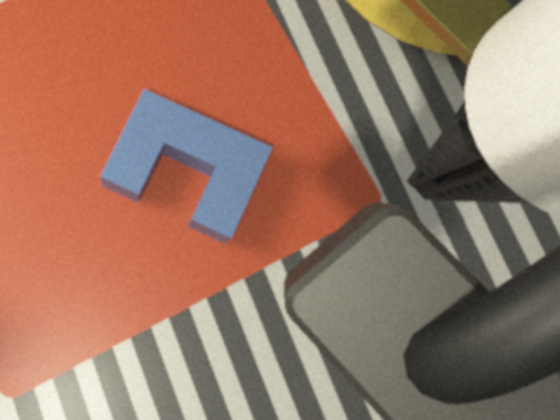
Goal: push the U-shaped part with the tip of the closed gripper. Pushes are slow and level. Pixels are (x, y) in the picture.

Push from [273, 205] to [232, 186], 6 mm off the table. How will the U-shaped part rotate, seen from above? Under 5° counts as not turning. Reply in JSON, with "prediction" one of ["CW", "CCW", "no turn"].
{"prediction": "no turn"}
